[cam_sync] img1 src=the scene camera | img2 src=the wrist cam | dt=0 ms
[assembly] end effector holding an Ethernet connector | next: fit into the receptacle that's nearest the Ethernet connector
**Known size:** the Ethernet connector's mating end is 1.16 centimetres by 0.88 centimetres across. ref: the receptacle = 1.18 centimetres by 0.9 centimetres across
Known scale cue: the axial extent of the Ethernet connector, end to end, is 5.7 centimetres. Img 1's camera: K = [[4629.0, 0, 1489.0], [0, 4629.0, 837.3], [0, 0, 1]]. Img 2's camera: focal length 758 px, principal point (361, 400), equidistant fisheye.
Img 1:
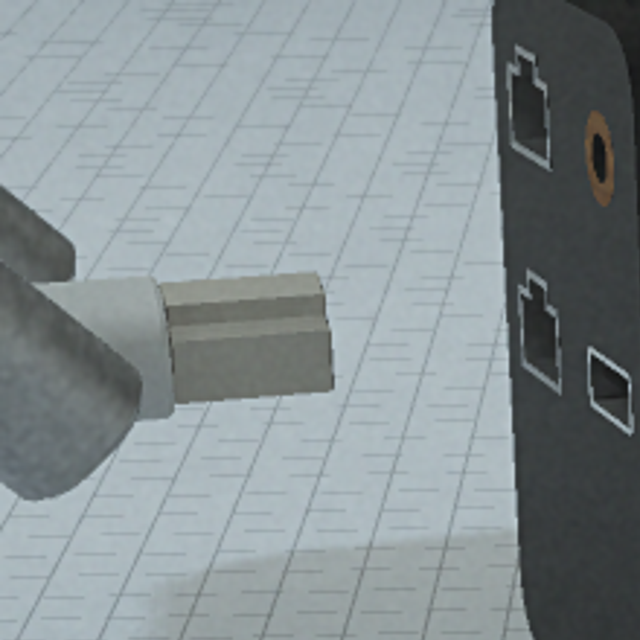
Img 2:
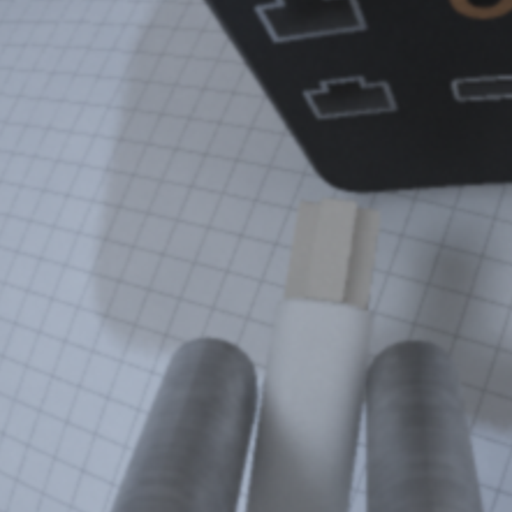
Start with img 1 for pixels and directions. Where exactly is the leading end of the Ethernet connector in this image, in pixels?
(325, 333)

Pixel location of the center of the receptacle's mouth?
(540, 338)

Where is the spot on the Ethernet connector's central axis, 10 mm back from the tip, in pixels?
(218, 342)

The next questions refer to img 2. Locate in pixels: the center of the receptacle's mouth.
(350, 100)

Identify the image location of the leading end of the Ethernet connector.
(340, 212)

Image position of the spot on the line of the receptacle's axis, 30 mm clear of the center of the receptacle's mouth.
(346, 275)

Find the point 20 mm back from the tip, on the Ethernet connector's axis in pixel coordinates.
(320, 345)

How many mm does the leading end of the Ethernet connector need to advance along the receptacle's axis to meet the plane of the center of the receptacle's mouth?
21 mm

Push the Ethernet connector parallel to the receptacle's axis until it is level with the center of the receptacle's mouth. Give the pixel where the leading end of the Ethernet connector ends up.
(344, 93)

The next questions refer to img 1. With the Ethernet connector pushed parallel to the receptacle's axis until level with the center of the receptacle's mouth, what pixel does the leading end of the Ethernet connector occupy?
(537, 315)

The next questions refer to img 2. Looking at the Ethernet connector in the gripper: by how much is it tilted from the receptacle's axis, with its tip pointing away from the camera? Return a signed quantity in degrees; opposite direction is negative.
-3

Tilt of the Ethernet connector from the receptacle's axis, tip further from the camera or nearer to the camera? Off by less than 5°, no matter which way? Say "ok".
ok

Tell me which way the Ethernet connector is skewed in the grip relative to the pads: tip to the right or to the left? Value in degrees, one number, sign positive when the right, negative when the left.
7

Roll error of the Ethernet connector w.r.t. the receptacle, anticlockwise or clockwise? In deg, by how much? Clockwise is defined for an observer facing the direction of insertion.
13° clockwise

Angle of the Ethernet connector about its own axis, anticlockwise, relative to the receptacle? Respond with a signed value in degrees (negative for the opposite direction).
-13

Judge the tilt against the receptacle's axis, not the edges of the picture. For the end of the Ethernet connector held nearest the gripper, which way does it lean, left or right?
left

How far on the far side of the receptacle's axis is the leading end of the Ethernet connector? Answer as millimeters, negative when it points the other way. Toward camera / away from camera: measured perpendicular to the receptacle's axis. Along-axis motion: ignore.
-2

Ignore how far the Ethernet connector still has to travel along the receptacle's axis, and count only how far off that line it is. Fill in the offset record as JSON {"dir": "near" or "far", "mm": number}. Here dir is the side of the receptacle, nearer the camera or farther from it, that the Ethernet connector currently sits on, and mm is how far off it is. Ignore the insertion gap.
{"dir": "near", "mm": 2}

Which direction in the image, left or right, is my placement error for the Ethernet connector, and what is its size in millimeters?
Left, 1 mm

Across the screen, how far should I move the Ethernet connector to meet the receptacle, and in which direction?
1 mm to the right
